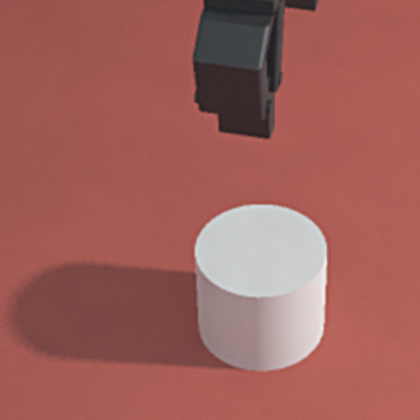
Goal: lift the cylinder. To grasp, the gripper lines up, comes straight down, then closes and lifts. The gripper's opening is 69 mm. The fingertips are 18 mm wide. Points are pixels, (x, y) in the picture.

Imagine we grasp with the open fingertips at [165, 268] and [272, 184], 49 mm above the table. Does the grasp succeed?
No
